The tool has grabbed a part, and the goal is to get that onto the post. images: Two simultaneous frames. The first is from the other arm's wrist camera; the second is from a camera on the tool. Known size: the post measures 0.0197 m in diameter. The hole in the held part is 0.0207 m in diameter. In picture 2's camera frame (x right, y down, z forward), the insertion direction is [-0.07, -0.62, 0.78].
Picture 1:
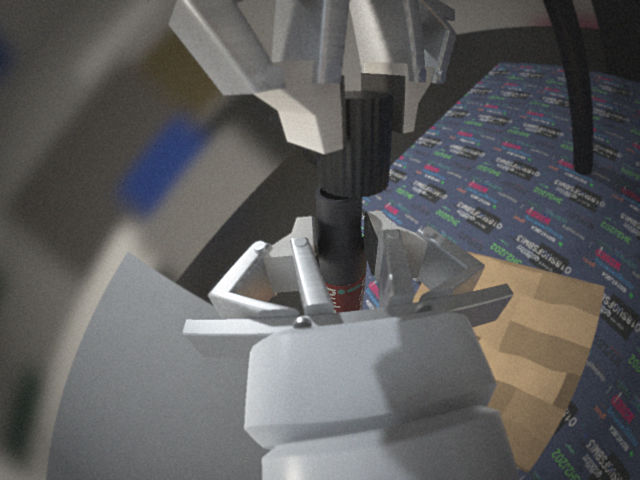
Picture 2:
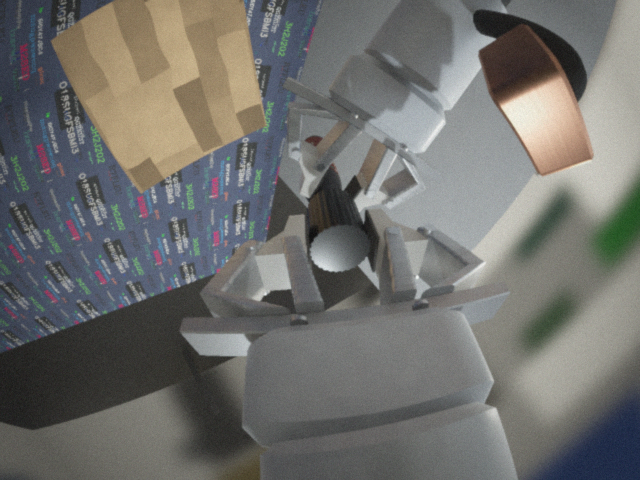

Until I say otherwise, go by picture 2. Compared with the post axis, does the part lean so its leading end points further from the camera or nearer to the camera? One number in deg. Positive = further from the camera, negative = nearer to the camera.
0.2
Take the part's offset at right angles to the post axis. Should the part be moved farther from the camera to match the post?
Yes
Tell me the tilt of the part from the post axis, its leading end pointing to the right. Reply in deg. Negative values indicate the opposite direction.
-0.4
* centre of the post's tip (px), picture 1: (339, 190)
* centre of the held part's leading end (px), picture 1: (353, 180)
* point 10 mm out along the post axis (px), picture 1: (338, 168)
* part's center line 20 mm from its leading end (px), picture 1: (353, 127)
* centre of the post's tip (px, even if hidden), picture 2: (328, 217)
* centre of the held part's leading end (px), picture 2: (331, 210)
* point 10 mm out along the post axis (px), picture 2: (329, 228)
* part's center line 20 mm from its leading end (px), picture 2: (337, 233)
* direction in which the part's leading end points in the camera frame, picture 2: [-0.08, -0.62, 0.78]
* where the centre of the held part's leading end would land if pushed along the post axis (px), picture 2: (330, 202)
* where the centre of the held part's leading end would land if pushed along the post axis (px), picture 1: (353, 200)
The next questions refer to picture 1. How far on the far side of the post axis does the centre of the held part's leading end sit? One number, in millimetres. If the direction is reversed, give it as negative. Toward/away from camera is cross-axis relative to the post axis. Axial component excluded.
-8.6
